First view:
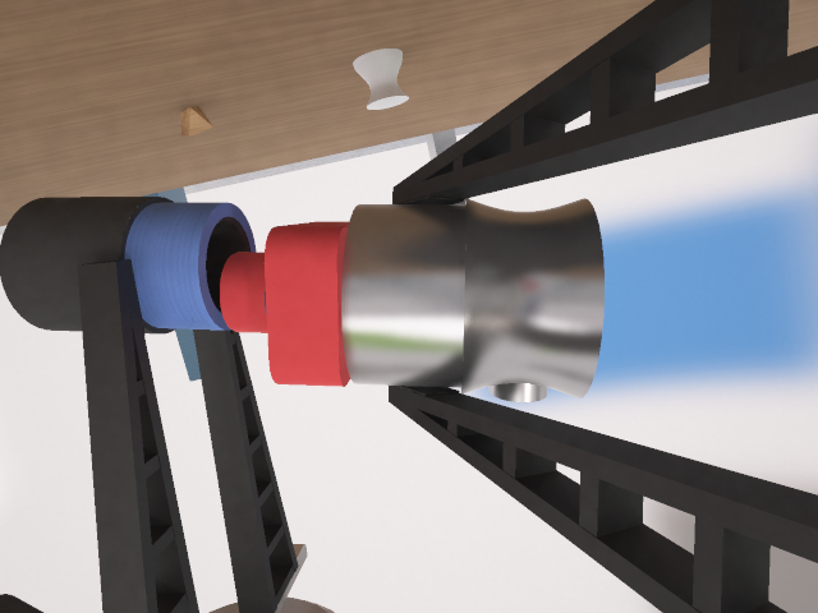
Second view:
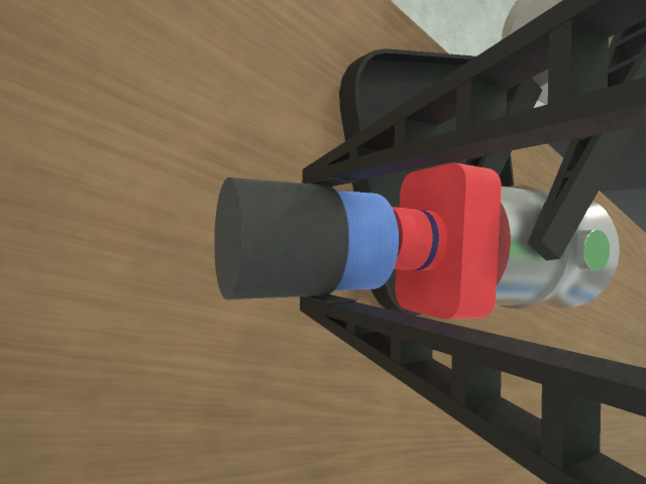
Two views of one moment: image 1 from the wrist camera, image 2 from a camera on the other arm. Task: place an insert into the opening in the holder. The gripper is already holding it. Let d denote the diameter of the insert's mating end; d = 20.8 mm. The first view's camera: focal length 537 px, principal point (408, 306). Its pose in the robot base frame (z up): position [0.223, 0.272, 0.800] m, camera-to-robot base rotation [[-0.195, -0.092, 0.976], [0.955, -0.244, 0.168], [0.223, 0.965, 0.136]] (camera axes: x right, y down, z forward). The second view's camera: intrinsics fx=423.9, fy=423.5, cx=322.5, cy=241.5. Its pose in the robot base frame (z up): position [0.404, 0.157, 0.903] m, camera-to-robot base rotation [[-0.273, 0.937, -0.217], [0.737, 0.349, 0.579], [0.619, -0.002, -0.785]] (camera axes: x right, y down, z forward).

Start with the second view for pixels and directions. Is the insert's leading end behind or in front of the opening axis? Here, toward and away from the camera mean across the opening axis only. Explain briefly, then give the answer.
The second view: tip at (385, 237), opening at (370, 241)
The first view: tip at (236, 292), opening at (231, 267)
Let g be the gap along the axis, d the offset away from the second view's camera, and s the offset downward in the second view
s ≈ -1.3 mm
In the second view it looks 4.7 mm out along the axis: 0.85 g - 0.53 d = 4.7
In the first view it looks 6.4 mm across the axis (down is positive): -0.99 d - 0.12 s = 6.4
Solving: g = 1.6 mm, d = -6.3 mm
Answer: In front

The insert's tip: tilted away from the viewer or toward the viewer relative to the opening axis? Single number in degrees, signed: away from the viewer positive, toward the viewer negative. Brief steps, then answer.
Tip at (385, 237)
50 mm back along its center line: (495, 245)
If it were straight, that would be at (495, 240)
The difference has a component of 0.7 px toward the viewer
At about 2.08 px/mm, that's 0.7 / 2.08 = 0.3 mm
Its tail end leans asin(0.3 / 50) = 0° that way
Answer: 0

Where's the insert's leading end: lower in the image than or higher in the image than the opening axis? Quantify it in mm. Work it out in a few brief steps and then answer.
Tip at (385, 237), opening at (370, 241)
Gap along the axis ≈ 1.6 mm
Pushed straight in, it lands at (380, 237)
Its miss has a component of 3.8 px toward the top of the picture
Scale that way ≈ 2.96 px/mm
Offset = 3.8 / 2.96 = 1.3 mm
Answer: Higher, 1.3 mm
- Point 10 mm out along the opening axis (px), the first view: (268, 267)
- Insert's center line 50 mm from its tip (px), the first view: (430, 295)
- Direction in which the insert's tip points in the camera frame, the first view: [-1.00, -0.02, 0.09]
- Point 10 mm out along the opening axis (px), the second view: (394, 241)
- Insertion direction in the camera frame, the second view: [-0.90, -0.01, -0.43]
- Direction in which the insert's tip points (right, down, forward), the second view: [-0.91, -0.06, -0.42]
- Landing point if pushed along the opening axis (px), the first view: (230, 291)
